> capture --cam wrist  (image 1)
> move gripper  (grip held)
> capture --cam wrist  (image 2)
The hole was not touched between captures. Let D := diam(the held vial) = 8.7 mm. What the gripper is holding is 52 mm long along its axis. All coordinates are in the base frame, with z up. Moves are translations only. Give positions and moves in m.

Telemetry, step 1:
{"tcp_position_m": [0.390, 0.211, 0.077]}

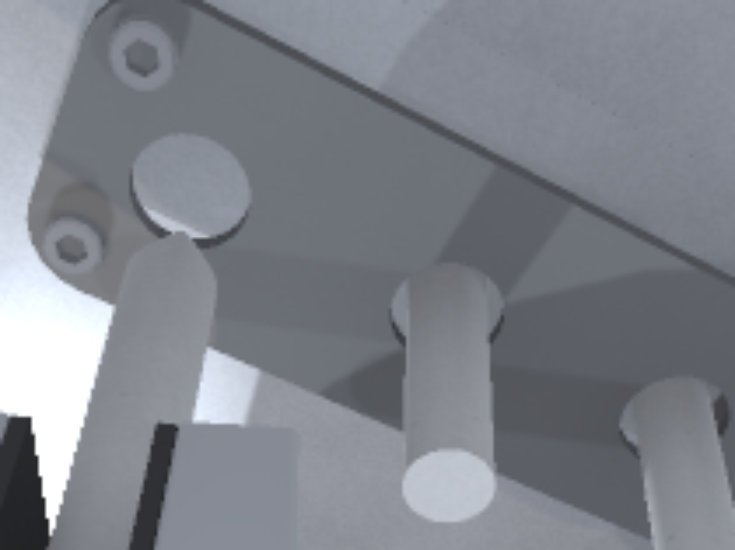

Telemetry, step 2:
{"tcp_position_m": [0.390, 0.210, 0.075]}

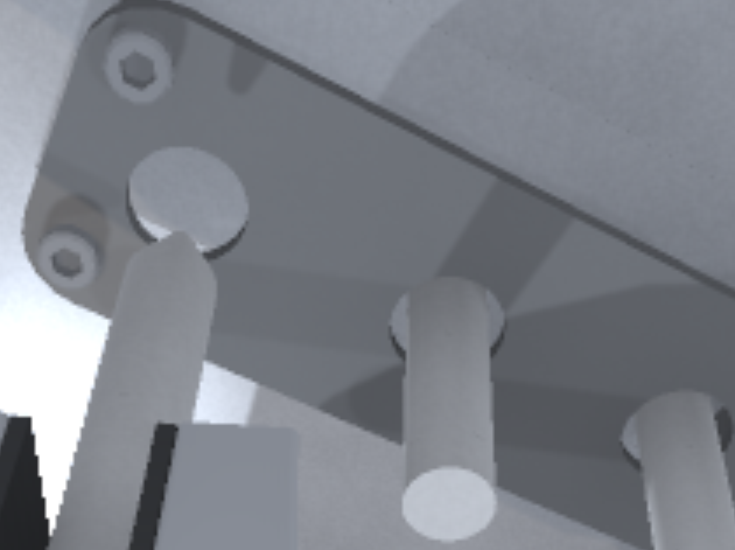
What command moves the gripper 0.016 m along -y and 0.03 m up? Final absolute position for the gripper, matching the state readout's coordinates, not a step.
[0.390, 0.194, 0.105]
